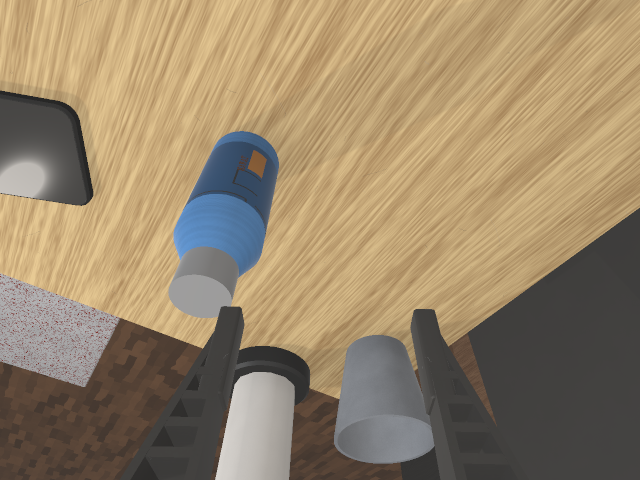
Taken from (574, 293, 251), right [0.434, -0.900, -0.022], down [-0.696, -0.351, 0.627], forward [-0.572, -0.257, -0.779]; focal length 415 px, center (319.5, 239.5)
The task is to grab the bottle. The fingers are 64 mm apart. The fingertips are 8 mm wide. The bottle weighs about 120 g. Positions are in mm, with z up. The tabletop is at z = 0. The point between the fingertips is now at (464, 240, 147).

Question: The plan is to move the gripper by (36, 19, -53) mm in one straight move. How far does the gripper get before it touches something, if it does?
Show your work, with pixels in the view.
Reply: Path of the gripper's tip: (327, 317) to (326, 155)
Height above the table: 147 mm to 93 mm
Nothing is in the way.
Answer: All the way

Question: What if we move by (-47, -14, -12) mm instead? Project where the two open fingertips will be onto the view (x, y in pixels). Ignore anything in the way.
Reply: (243, 364) and (377, 366)

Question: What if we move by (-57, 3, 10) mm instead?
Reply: (189, 407) and (335, 410)

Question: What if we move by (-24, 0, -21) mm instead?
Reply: (233, 311) and (374, 313)

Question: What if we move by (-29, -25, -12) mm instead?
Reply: (278, 349) and (418, 351)

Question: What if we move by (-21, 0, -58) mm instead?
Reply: (248, 254) and (371, 255)

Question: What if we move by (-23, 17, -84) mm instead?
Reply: (226, 215) and (340, 216)

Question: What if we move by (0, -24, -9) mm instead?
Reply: (301, 316) and (456, 318)

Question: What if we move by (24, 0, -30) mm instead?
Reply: (275, 224) and (433, 225)
